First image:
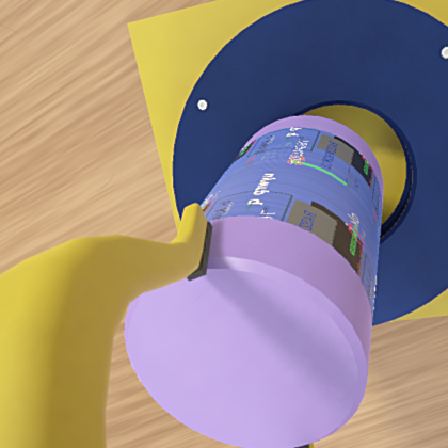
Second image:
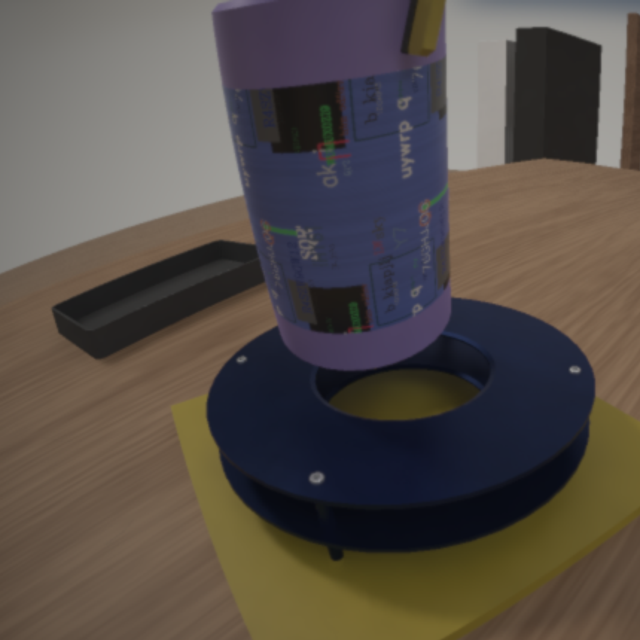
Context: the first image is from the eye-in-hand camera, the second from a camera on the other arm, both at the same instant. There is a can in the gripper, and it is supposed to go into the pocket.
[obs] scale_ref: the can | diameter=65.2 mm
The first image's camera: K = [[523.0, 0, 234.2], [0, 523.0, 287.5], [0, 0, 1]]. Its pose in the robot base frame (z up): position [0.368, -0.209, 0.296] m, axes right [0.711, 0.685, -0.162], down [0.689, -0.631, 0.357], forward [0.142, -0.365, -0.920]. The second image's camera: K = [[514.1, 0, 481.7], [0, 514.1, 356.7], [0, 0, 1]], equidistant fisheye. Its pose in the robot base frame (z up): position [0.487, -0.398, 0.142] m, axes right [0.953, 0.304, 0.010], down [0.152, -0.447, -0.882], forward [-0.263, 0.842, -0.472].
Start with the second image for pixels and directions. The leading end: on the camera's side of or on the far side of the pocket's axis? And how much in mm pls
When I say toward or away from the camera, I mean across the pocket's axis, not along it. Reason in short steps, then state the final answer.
Leading end at (365, 313), pocket at (402, 367)
Gap along the axis ≈ 25.3 mm
Pushed straight in, it lands at (371, 372)
Its miss has a component of 2.2 px towards the camera
Scale that way ≈ 1.22 px/mm
Offset = 2.2 / 1.22 = 1.8 mm
Final answer: camera's side, 1.8 mm
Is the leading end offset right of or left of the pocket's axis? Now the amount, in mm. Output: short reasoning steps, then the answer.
Leading end at (365, 313), pocket at (402, 367)
Gap along the axis ≈ 25.3 mm
Pushed straight in, it lands at (371, 372)
Its miss has a component of 31.6 px left
Scale that way ≈ 2.49 px/mm
Offset = 31.6 / 2.49 = 12.7 mm
Final answer: left, 12.7 mm
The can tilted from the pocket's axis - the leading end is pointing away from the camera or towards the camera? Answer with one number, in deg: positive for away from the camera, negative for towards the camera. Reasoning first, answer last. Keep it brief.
If it were straight, the can would be seen about 67° from end-on
It's seen about 53° from end-on
Its tail end leans 67 - 53 = 14° towards the camera, so its leading end points away from the camera
Final answer: 14
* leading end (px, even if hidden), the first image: (306, 189)
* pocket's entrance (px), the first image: (334, 183)
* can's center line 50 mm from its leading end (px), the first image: (284, 245)
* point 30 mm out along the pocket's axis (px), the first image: (335, 196)
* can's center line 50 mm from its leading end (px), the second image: (347, 191)
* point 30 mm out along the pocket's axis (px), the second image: (397, 297)
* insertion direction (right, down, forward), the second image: [-0.01, 0.88, 0.47]
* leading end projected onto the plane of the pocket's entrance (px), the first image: (307, 180)
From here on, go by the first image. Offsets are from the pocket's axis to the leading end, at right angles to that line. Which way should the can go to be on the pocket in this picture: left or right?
right
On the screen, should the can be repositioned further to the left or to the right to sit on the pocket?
It should be repositioned further to the right.
